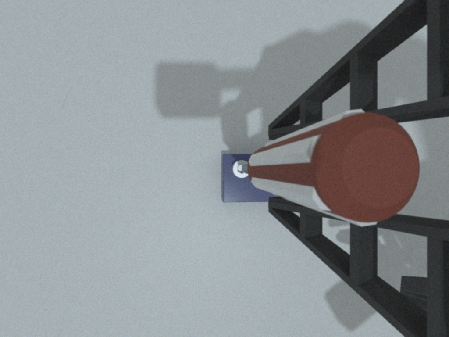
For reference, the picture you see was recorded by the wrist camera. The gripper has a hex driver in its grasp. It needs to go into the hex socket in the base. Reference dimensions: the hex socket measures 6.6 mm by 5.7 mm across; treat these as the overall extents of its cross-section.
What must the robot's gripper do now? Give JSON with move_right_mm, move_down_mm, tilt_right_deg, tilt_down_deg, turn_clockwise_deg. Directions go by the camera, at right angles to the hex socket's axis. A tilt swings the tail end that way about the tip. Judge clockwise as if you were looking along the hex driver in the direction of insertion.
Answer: {"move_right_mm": 0.0, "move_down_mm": 0.0, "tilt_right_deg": 0, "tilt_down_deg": 0, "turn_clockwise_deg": 0}
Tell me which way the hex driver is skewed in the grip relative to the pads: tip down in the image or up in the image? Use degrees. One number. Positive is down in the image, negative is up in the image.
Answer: 0.2
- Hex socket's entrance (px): (241, 168)
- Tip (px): (245, 168)
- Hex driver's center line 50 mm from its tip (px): (263, 168)
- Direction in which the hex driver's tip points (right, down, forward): [-0.09, 0.00, 1.00]
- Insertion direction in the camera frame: [-0.09, 0.01, 1.00]
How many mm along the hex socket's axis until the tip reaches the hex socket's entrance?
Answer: Hard to tell from nearly end-on: probably 12 to 32 mm. A side view would settle it.
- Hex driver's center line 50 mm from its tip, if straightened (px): (263, 167)
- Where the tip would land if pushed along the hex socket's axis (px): (241, 168)
